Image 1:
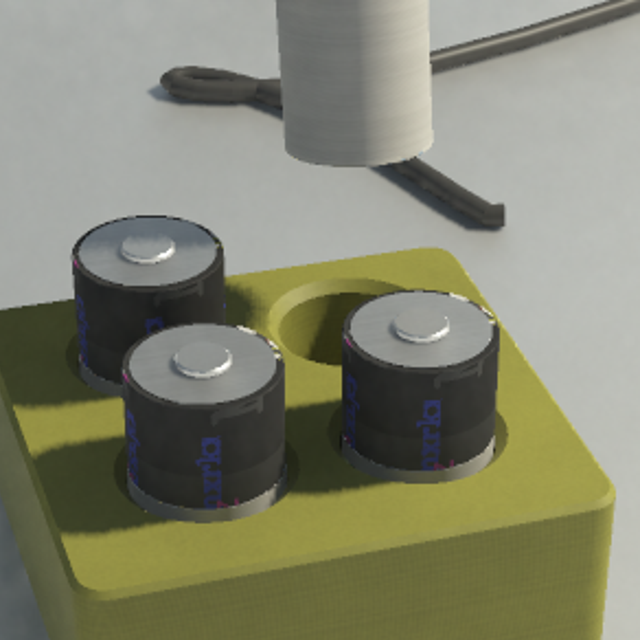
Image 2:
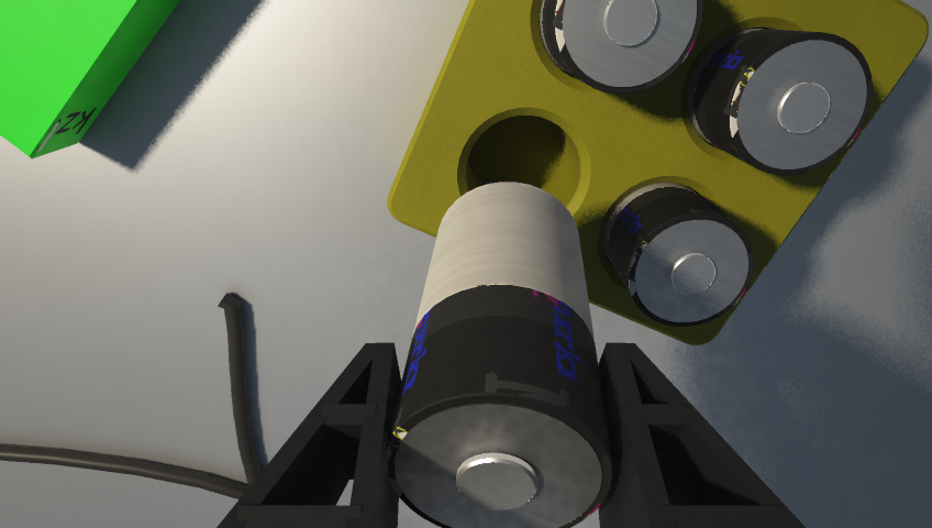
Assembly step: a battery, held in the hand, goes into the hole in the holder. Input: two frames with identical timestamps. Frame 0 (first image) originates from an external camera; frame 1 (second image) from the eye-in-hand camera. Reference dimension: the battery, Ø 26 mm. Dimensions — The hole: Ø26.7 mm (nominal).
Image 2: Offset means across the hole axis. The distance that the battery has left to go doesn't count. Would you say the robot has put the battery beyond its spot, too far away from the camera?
Yes
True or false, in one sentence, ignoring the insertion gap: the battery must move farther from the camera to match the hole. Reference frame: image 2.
False, it must not move farther from the camera.
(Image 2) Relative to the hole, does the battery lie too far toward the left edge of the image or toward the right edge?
It lies too far toward the left edge.
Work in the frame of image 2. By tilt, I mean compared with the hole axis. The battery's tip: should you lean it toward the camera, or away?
away
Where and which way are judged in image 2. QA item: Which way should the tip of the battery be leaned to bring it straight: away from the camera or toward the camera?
The tip should be leaned 8.7° away from the camera.
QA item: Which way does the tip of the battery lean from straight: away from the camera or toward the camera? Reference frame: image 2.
The tip leans 8.7° toward the camera.
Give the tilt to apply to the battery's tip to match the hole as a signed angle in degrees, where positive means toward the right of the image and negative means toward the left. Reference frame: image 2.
-7.4°
